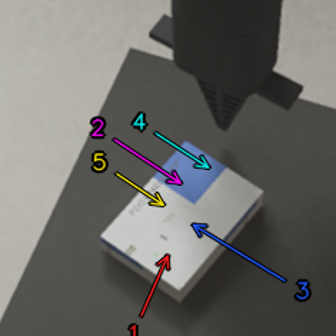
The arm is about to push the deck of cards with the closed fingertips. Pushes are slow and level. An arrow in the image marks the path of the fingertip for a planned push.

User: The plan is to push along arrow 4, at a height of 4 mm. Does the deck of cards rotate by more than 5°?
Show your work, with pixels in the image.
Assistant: The push goes from [155, 133] to [208, 167].
In the image, it goes mostly right.
The center of mass is at [182, 220].
The push's line passes above the center of mass.
Pushing right, above the center of mass, turns it clockwise.
Answer: Yes.
